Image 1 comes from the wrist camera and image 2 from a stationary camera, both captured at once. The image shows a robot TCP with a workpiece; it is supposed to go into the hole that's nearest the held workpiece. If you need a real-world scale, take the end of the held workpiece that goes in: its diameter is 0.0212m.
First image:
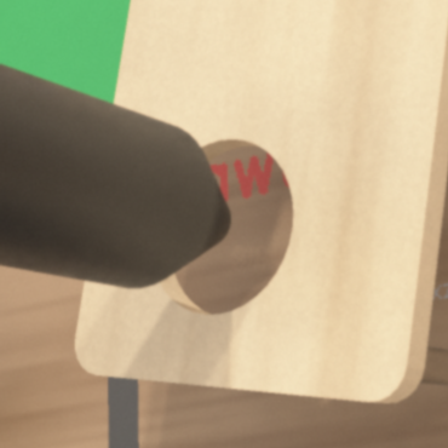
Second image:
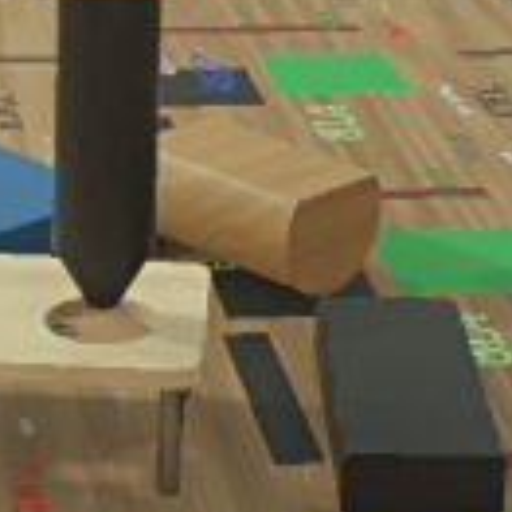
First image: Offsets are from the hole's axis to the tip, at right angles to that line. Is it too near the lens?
Yes

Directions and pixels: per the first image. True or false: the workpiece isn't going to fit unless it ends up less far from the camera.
False

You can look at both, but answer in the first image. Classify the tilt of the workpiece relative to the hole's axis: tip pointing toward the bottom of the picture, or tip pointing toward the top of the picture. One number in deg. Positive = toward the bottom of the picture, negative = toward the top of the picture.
0

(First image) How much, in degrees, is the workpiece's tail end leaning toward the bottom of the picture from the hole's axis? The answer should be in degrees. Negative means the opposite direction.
0

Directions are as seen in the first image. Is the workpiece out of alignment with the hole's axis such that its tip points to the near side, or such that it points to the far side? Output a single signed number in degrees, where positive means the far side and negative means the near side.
0

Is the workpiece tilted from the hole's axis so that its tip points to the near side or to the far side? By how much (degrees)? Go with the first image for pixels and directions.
0 degrees

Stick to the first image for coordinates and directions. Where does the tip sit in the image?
(211, 222)

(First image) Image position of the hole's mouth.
(219, 225)

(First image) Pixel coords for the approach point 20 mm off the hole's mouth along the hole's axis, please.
(111, 198)

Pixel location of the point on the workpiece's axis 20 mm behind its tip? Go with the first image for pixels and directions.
(100, 192)

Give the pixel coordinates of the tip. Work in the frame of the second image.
(102, 303)

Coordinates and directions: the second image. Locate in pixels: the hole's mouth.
(101, 319)

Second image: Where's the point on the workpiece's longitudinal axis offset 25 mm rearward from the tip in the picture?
(105, 191)

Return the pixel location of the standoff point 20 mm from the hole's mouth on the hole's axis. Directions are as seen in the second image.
(104, 230)

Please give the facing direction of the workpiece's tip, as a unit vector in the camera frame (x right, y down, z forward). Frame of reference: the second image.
[-0.05, 0.96, 0.27]

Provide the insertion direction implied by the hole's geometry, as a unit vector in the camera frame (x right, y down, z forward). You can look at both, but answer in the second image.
[-0.06, 0.96, 0.28]

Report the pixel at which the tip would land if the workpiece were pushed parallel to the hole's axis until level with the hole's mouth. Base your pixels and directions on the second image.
(102, 317)

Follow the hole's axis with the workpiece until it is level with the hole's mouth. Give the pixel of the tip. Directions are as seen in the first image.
(226, 226)

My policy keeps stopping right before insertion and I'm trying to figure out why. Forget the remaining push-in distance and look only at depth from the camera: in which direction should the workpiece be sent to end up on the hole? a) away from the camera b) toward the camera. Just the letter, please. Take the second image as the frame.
b

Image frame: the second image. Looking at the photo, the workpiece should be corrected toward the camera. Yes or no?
Yes
